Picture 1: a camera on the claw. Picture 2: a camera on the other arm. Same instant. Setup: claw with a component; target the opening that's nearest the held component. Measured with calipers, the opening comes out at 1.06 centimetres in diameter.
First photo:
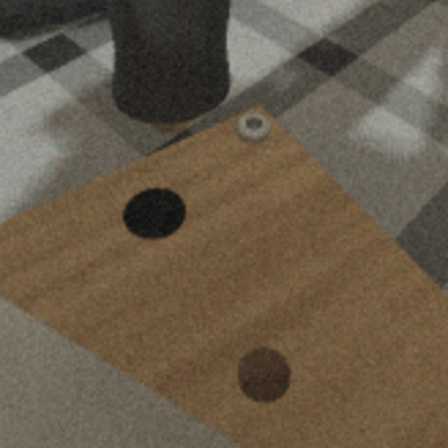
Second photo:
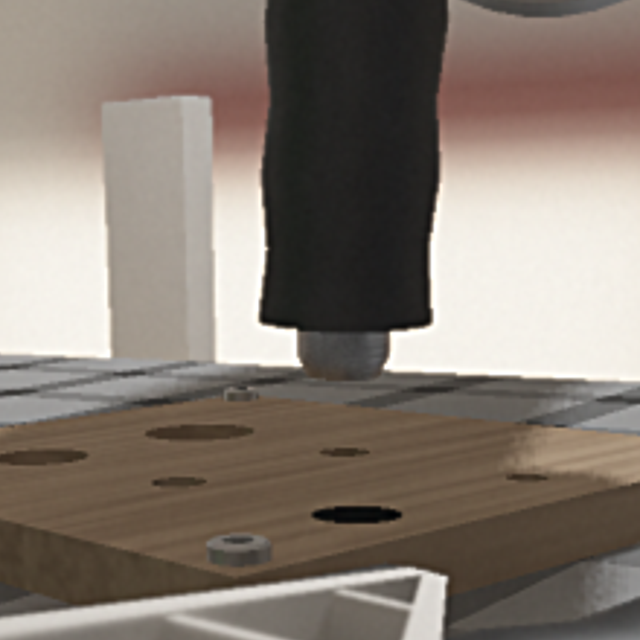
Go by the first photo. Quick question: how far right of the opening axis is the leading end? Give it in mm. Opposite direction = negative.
2.9

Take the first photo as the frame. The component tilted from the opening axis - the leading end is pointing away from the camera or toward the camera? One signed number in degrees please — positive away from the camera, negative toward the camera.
-3

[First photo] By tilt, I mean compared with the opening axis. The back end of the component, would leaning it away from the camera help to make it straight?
No

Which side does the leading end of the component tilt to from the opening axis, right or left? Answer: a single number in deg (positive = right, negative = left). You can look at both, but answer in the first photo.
2

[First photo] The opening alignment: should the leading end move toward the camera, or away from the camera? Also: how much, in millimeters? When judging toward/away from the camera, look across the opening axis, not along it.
toward, 3.7 mm

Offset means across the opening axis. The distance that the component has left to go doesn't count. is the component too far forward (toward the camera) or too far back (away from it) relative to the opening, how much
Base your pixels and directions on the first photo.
too far back, 3.7 mm

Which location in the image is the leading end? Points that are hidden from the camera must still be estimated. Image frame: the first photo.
(172,115)

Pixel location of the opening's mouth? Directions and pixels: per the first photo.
(154,212)

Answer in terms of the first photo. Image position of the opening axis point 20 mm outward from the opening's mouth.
(154,116)

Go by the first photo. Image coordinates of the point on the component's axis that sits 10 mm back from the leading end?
(171,64)

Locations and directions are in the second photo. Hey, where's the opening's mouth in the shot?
(356,514)

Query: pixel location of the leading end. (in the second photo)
(342,375)

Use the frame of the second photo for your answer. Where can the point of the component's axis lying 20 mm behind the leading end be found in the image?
(349,193)

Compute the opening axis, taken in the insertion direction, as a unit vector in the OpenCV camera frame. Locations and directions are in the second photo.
[0.04, 0.98, 0.19]

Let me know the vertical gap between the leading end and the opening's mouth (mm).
16.8 mm

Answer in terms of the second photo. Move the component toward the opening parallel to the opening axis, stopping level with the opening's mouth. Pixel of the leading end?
(343,522)

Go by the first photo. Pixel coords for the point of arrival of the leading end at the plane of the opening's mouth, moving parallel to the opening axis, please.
(171,194)
